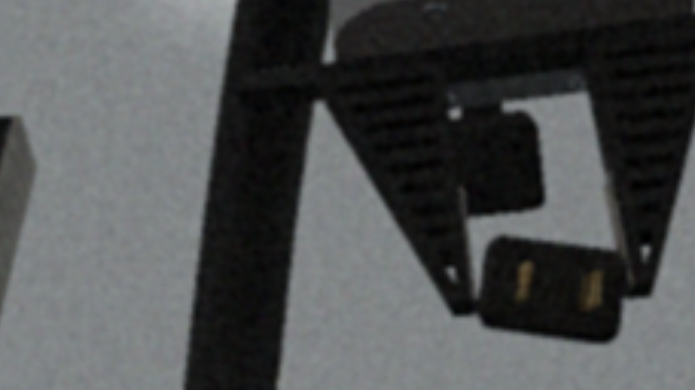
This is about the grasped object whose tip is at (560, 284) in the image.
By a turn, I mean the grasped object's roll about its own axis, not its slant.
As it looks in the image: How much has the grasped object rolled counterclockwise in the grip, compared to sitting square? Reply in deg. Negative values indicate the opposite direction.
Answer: -14
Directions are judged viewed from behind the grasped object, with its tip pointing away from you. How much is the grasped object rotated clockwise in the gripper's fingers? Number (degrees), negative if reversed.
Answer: -14
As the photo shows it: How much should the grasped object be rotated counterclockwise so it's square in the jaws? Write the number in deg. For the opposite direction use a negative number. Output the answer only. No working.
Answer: 14
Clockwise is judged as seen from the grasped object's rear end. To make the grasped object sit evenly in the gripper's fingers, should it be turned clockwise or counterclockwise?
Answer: Clockwise
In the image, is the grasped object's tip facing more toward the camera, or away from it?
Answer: Toward
